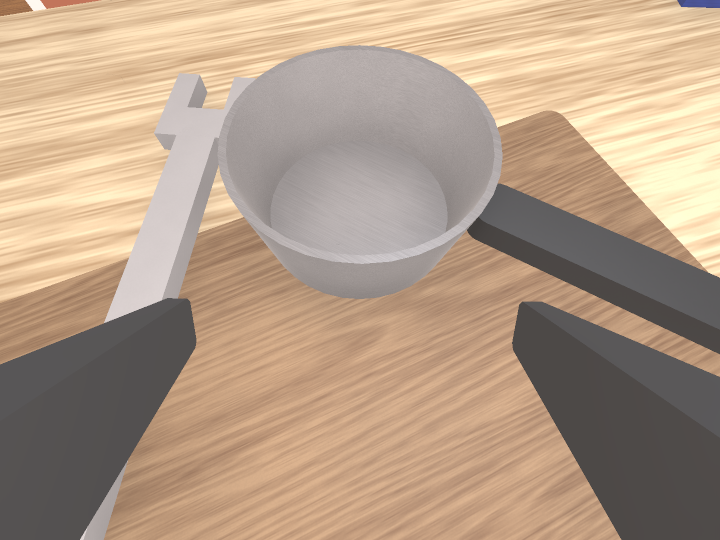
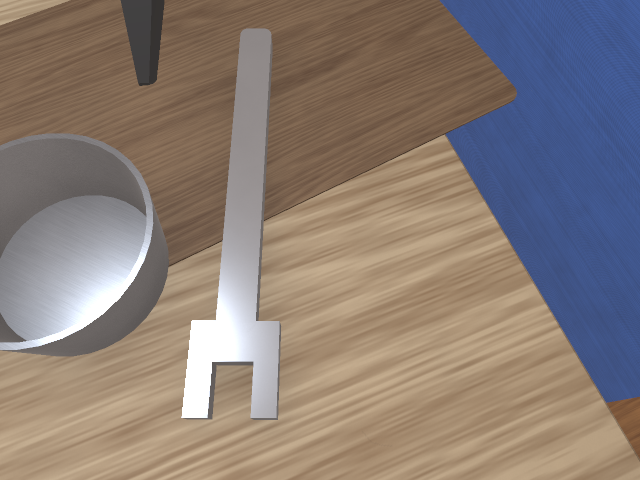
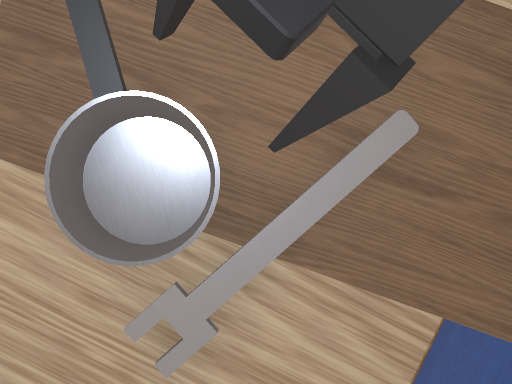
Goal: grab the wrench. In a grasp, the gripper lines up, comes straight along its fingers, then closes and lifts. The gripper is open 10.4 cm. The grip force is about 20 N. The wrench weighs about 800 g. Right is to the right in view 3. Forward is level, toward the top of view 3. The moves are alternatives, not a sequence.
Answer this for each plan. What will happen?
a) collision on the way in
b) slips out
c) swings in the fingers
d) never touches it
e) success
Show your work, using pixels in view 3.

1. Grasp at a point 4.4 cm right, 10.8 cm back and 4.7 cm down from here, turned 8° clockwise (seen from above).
Open fingertips: [239, 187] and [321, 293]
Their height above the table: 2.0 cm
Way in: clear.
Between the pads: nothing. They close 0.1 cm to the side of it.
Answer: d

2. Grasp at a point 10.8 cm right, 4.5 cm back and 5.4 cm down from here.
Open fingertips: [314, 113] and [408, 205]
Their height above the table: 1.3 cm
Way in: clear.
The fingers overlap it by 1.0 cm from their tips.
Width at the pads: 2.4 cm
Once gripped, the pads press on it about 5° from head-on.
Weight: about 800 g
Center of mass: [265, 245]
That's more twist than the pads can resist.
Answer: c
